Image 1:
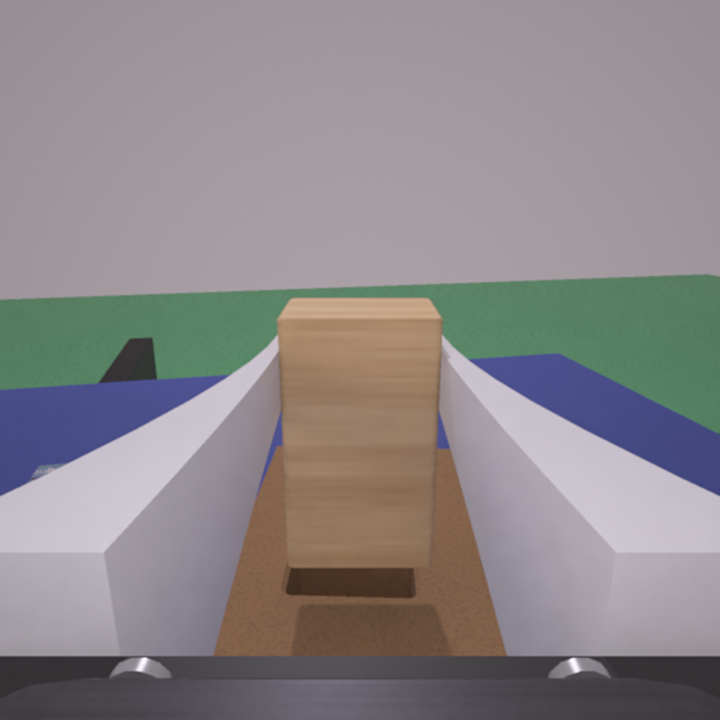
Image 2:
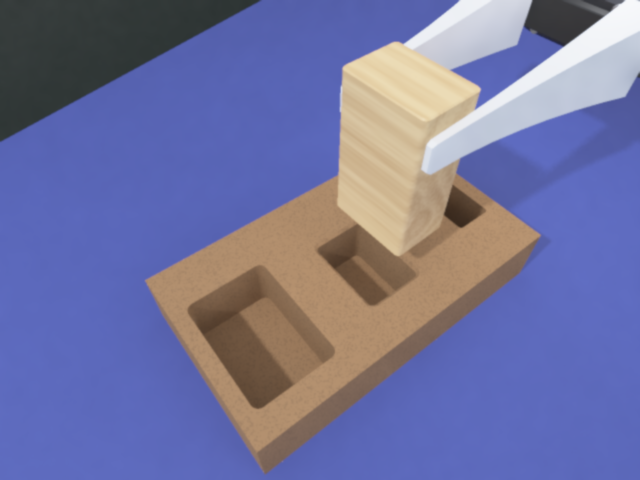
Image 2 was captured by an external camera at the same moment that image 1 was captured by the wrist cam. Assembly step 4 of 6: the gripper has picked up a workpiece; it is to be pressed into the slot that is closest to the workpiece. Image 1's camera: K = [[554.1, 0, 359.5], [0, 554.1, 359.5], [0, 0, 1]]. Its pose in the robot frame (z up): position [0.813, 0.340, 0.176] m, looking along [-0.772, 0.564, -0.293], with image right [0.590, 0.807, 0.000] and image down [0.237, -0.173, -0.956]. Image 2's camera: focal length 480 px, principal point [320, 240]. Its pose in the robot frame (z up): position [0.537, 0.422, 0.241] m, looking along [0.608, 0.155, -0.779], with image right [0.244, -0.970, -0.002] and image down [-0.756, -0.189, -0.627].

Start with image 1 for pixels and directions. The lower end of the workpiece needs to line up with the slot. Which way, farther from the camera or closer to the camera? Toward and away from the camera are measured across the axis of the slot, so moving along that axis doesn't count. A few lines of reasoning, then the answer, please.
Image 1: bottom at [359, 538], slot at [352, 563]
Image 2: bottom at [387, 215], slot at [365, 260]
Let g be the gap along the axis, d the offset away from image 1's camera, and s the offset to the right in image 1
s ≈ 2.5 mm
In image 1 it looks 7.2 mm out along the axis: 0.8 g + 0.61 d = 7.2
In image 2 it looks 22.3 mm out along the axis: 0.6 g - 0.61 d + 0.52 s = 22.3
Solving: g = 20.1 mm, d = -14.6 mm
Final answer: farther

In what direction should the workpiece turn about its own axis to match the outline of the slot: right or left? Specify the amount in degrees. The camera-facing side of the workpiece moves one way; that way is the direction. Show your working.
Across its bottom, its midline runs from [294, 538] to [425, 538]
Matched to the slot, that would run from [295, 537] to [425, 540]
So it's rolled about 2° right
Final answer: left, 2°
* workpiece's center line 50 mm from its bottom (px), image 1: [359, 388]
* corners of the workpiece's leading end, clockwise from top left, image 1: [299, 514], [420, 514], [430, 568], [289, 568]
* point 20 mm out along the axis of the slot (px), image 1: [352, 513]
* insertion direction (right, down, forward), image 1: [0.00, 0.96, 0.29]
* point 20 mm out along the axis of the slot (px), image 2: [369, 234]
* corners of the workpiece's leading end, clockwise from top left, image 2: [337, 204], [378, 179], [440, 226], [397, 256]
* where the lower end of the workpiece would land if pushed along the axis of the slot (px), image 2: [383, 241]
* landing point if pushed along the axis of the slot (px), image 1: [359, 592]
